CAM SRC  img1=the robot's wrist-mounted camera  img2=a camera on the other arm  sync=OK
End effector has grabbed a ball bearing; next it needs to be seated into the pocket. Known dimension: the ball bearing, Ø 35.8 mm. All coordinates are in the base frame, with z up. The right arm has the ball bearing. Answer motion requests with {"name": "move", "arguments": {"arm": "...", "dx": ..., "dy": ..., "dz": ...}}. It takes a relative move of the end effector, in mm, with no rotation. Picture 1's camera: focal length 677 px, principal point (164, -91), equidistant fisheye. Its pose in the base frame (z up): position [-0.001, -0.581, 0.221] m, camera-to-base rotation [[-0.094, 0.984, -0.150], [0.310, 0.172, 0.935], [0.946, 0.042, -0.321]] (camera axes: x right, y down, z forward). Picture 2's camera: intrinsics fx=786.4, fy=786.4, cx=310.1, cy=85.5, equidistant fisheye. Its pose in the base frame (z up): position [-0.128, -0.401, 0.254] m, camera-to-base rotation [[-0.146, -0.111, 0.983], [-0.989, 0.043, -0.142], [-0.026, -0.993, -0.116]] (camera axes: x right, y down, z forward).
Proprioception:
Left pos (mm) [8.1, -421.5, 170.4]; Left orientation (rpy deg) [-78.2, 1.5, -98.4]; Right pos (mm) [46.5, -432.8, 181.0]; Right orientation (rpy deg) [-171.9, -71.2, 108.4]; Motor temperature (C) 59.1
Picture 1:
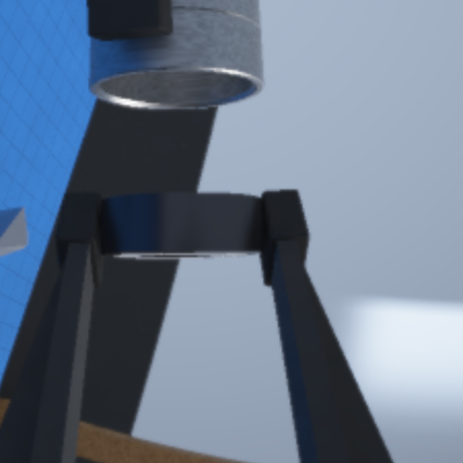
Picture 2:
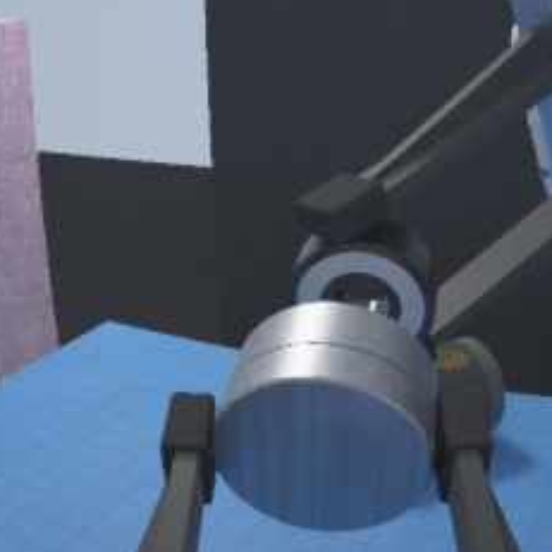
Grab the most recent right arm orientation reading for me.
[-171.9, -71.2, 108.4]

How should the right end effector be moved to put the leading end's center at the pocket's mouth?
{"name": "move", "arguments": {"arm": "right", "dx": -24.1, "dy": 10.1, "dz": -6.7}}

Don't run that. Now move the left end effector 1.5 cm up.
{"name": "move", "arguments": {"arm": "left", "dx": 0.0, "dy": 0.0, "dz": 15.0}}
